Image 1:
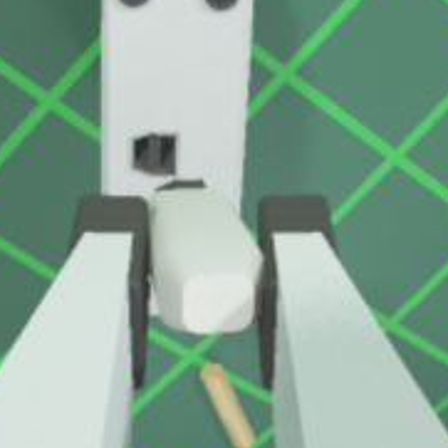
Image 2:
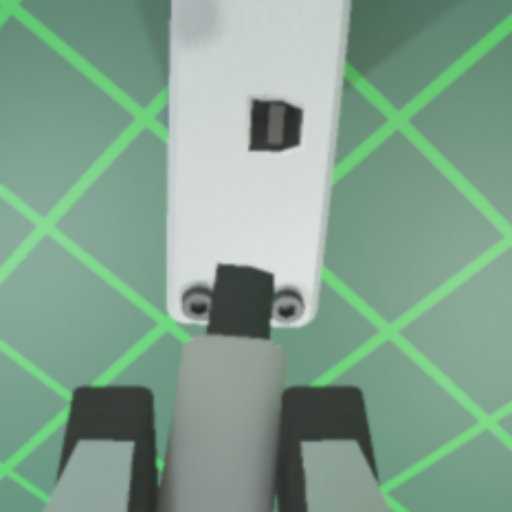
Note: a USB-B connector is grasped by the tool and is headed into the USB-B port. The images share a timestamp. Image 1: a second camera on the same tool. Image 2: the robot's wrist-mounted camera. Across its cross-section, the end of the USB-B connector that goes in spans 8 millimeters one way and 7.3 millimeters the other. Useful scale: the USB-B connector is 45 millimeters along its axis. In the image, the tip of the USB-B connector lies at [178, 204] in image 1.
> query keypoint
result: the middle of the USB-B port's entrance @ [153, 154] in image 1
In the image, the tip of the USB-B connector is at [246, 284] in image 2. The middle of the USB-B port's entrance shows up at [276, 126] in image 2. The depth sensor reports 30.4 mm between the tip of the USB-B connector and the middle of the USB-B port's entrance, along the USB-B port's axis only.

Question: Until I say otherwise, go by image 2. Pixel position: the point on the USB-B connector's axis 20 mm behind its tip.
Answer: [228, 418]

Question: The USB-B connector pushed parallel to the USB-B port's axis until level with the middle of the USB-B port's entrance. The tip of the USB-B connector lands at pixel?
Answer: [241, 177]

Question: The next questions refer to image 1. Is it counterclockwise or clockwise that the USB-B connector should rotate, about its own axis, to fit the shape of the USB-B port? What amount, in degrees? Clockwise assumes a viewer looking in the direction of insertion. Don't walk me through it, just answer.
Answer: 2.2° clockwise

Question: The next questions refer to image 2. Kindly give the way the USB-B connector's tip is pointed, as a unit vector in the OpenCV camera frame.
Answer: [0.12, -0.81, 0.57]

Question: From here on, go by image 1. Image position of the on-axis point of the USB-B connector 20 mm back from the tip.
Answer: [193, 241]

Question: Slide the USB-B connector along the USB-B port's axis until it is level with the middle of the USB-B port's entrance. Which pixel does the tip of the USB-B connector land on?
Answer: [182, 112]

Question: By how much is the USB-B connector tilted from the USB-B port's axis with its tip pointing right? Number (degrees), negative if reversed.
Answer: -5.6

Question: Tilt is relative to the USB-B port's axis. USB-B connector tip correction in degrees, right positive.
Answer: 5.6

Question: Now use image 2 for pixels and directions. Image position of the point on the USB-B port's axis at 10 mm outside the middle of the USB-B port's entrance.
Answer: [280, 154]

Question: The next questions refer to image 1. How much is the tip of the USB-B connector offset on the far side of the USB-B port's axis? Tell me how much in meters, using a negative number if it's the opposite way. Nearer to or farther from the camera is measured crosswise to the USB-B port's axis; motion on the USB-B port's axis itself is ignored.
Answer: -0.0090

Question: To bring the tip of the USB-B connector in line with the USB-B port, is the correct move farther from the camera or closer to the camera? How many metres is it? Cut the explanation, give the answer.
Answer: 0.0090 m farther

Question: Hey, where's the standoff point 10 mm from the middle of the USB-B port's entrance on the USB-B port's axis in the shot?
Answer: [151, 183]

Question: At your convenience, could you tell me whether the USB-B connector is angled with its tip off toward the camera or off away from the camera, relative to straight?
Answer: Away

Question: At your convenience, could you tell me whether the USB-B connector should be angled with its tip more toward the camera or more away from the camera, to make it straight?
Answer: Toward

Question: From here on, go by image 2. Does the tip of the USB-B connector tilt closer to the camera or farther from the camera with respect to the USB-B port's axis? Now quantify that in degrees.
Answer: 17.4° closer

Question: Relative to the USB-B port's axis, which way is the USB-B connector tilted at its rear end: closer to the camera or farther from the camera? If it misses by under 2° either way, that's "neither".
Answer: farther
